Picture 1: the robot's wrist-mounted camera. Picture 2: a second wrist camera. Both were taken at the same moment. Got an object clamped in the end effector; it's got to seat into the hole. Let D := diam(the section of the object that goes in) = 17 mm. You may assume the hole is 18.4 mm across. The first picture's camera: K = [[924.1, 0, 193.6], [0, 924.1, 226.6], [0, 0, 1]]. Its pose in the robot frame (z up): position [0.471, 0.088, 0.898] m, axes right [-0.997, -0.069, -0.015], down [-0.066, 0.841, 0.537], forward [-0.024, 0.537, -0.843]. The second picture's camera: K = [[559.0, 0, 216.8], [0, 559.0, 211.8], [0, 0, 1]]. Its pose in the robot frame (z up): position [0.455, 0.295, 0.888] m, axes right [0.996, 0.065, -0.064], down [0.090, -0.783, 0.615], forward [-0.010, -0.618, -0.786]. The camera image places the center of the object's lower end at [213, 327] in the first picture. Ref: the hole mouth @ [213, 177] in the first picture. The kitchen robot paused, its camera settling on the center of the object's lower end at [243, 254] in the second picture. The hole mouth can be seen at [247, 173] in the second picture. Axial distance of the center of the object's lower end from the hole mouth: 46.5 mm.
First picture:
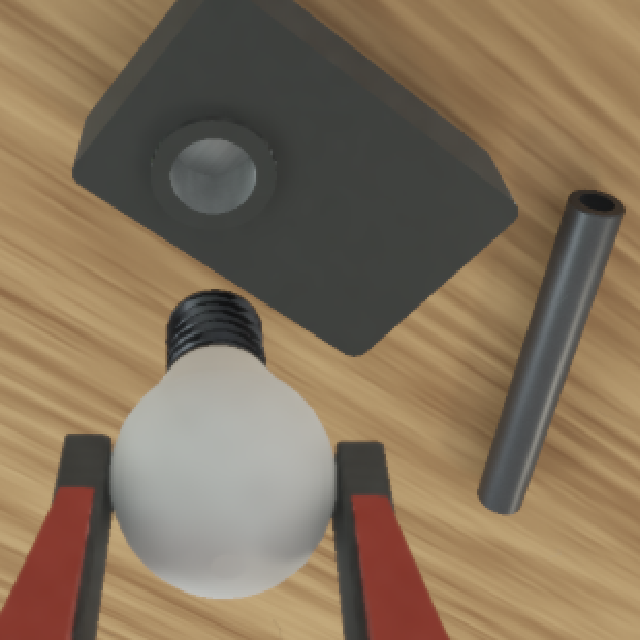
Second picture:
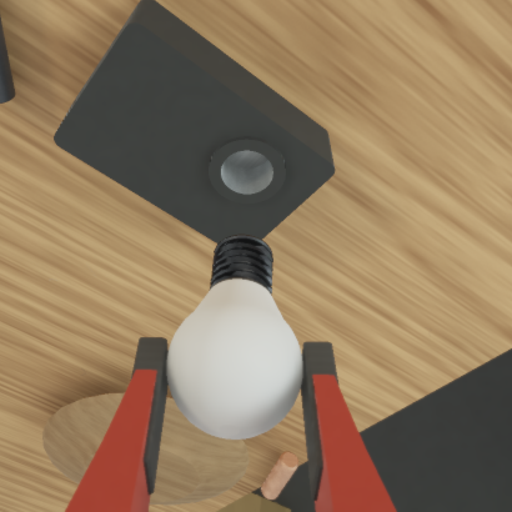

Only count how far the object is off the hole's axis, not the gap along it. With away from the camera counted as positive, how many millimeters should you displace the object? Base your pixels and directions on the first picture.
-3.8 mm
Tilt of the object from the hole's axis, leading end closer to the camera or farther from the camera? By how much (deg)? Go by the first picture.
farther, 3.5°
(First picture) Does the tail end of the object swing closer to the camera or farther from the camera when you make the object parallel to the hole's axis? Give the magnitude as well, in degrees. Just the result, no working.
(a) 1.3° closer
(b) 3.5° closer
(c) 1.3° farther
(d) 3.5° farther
d
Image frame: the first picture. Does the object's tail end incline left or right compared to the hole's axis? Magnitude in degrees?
right, 1.8°
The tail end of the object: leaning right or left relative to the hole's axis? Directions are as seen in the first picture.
right
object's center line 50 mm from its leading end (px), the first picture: [227, 553]
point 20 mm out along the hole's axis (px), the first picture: [213, 227]
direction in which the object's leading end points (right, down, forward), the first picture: [-0.02, -0.48, 0.87]
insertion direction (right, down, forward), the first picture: [0.02, -0.54, 0.84]
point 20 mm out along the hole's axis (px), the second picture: [245, 207]
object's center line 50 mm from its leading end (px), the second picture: [230, 420]
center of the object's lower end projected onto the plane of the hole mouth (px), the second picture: [247, 163]
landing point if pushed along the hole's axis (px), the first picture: [213, 192]
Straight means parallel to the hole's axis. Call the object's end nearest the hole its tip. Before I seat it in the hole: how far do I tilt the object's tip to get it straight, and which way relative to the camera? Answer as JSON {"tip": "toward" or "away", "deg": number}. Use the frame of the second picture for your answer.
{"tip": "away", "deg": 3.6}
